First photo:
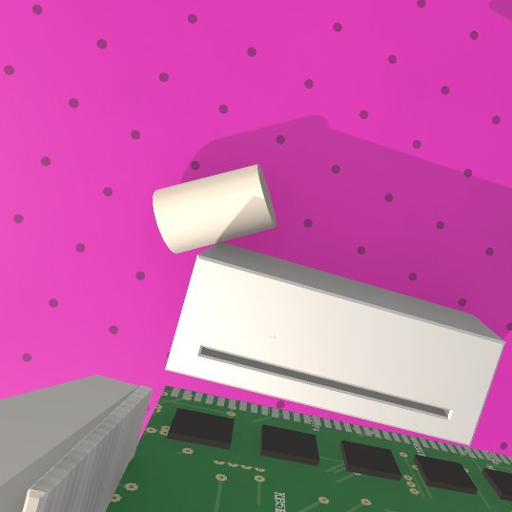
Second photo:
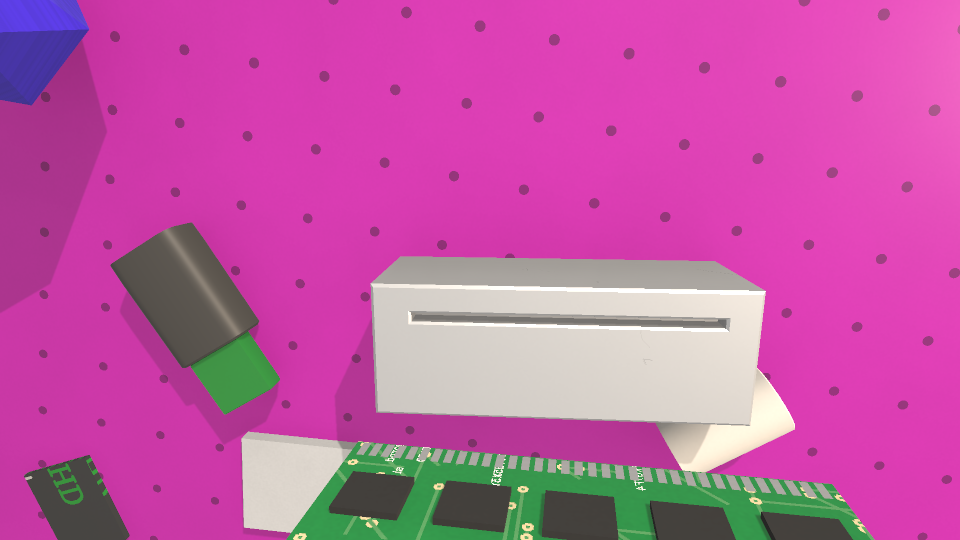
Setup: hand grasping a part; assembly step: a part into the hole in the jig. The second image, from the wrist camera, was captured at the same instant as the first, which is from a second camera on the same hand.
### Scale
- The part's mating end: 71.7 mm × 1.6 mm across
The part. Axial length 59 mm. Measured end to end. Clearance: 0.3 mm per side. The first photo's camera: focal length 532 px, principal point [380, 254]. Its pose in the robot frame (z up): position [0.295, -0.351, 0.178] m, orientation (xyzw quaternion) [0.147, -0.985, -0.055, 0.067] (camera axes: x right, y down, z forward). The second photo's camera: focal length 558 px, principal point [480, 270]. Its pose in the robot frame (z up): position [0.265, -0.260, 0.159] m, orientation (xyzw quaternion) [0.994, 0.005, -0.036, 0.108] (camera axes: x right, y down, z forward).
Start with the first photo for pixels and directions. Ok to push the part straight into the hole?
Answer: Not yet. Swing the part's back end 5° left, pivoting on its leading end. Move the part 4.5 mm left and 7.9 mm away from the camera. Then push it straight in.

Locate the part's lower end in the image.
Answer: [353, 427]

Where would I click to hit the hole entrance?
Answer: [329, 383]

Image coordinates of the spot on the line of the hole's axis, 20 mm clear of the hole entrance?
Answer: [331, 414]

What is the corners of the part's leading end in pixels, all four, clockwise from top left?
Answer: [174, 386], [509, 455], [506, 462], [172, 395]

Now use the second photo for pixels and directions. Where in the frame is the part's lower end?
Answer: [579, 465]

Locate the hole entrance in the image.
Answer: [565, 321]

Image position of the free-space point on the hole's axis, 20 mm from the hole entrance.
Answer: [573, 352]

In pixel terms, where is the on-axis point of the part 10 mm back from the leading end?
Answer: [579, 505]

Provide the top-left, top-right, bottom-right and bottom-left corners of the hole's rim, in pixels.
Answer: [414, 313], [723, 320], [722, 329], [414, 322]

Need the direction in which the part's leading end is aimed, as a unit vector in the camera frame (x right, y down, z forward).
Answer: [0.16, -0.21, 0.96]

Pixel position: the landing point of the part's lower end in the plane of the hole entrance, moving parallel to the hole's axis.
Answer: [559, 357]

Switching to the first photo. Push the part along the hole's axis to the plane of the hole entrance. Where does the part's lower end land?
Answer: [343, 355]

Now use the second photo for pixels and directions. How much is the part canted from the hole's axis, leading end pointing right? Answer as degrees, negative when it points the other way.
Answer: 5

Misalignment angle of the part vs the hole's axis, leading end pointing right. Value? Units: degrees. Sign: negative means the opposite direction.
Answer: 5
